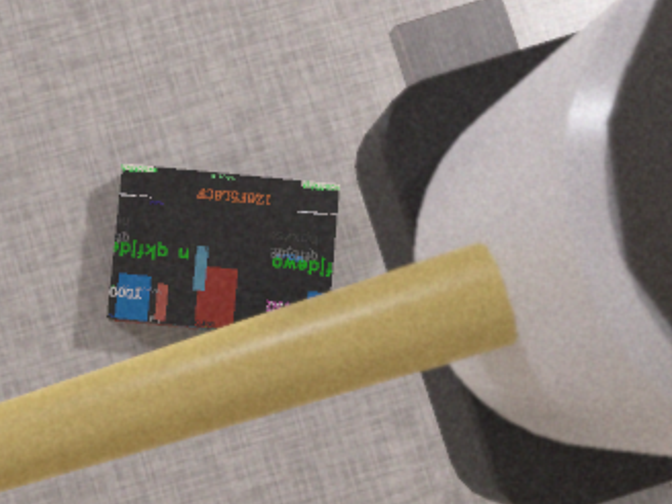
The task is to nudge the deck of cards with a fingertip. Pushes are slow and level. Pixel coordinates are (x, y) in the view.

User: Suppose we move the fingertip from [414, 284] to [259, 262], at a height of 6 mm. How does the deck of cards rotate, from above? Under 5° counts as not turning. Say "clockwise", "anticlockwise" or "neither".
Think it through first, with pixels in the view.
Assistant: In the view, it goes mostly left.
The center of mass is at [222, 253].
The push's line passes through the center of mass.
Pushing left, through the center of mass, slides it with almost no turn.
Answer: neither
